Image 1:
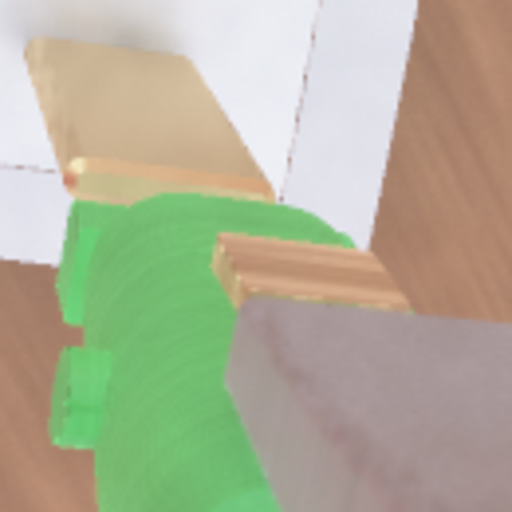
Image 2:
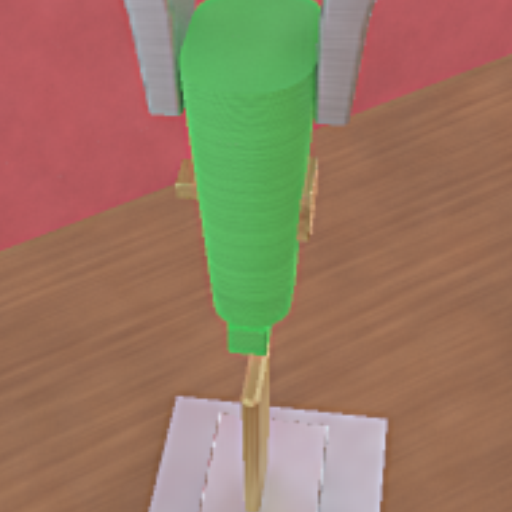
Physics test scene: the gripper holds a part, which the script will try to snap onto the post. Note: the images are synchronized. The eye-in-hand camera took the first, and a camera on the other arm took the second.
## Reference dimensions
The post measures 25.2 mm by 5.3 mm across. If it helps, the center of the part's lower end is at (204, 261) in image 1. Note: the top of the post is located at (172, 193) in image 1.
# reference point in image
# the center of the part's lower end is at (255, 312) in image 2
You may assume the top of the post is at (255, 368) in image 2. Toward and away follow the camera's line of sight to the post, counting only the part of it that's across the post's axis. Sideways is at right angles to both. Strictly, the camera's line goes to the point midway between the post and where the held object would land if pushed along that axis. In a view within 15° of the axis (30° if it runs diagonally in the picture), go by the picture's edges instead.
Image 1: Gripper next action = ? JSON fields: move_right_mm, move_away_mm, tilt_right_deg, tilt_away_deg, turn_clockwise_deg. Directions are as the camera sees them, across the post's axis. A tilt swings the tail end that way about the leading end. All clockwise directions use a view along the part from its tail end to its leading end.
{"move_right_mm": 0.1, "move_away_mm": 0.2, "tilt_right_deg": 0, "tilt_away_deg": 0, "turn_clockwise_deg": 0}

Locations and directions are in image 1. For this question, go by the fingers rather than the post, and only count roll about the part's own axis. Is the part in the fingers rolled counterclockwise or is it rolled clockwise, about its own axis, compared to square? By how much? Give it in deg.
0°
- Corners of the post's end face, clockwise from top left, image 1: (79, 170), (267, 194), (263, 215), (75, 192)
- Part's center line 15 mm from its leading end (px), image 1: (228, 314)
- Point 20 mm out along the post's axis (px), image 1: (199, 250)
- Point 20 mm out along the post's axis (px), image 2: (254, 322)
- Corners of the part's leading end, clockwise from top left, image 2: (245, 271), (281, 274), (266, 357), (227, 353)
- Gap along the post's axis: 23.9 mm
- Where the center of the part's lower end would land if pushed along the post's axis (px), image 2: (256, 368)
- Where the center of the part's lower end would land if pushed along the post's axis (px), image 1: (171, 191)

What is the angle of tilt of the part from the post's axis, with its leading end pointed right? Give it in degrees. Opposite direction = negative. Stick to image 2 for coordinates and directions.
0
